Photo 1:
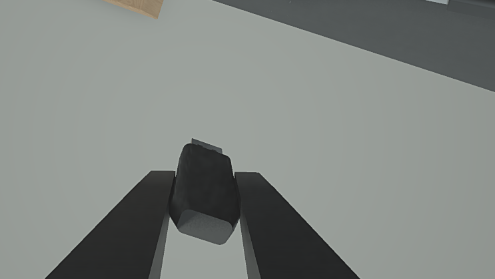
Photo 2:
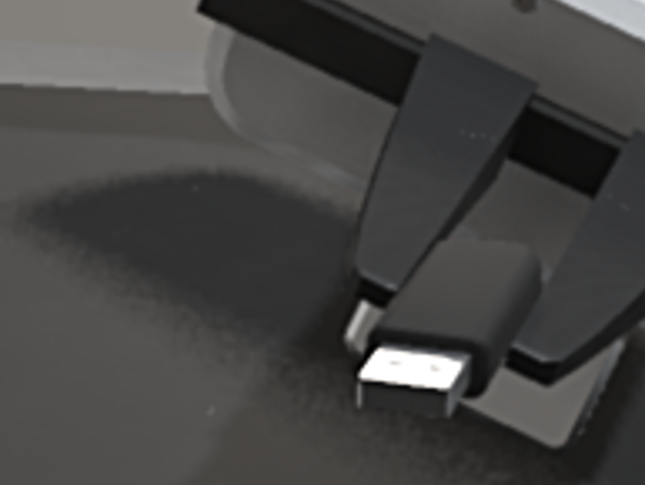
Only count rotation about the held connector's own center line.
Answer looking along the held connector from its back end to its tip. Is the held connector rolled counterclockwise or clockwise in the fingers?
Clockwise
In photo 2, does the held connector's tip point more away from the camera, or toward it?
Toward
